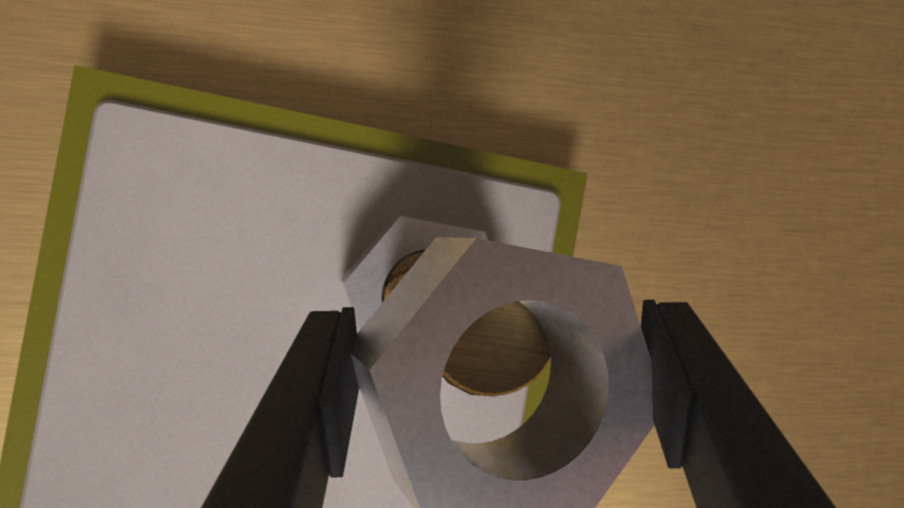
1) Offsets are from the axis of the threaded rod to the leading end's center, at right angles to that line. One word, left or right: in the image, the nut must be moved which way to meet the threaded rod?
right
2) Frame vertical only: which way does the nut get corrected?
Toward the top
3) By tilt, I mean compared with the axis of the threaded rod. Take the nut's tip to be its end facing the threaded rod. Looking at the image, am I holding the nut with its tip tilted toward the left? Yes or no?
Yes
